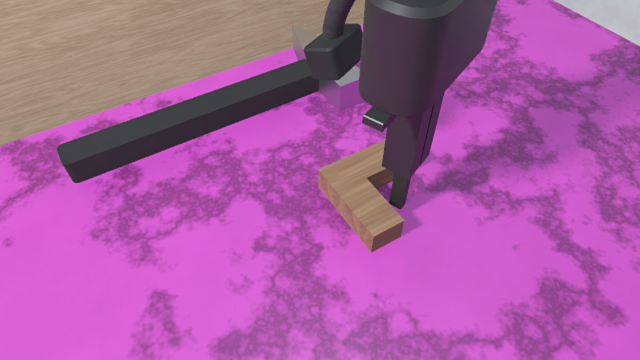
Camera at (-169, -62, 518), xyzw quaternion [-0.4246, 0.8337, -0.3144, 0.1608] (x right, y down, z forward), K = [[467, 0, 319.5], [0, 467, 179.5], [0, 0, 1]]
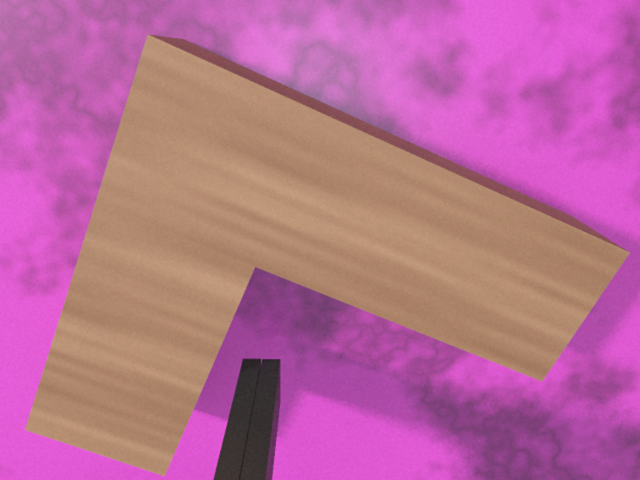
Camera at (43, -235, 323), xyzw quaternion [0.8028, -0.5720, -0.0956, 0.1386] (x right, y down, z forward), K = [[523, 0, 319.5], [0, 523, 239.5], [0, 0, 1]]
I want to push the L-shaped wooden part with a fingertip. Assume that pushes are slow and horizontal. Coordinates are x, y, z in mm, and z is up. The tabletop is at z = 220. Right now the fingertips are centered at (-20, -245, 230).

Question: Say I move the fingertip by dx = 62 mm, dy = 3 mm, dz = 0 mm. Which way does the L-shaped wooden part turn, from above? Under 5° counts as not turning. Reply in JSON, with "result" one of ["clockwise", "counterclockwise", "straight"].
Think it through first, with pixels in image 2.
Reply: The push goes from (262, 378) to (351, 77).
In image 2, it goes mostly up.
The center of mass is at (281, 254).
The push's line passes right of the center of mass.
Pushing up, right of the center of mass, turns it counterclockwise.
Answer: {"result": "counterclockwise"}

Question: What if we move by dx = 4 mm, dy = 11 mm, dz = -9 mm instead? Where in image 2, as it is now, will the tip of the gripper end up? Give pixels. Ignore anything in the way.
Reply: (224, 323)

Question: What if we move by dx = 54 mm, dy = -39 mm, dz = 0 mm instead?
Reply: (551, 199)

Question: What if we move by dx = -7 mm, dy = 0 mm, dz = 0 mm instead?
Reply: (252, 404)
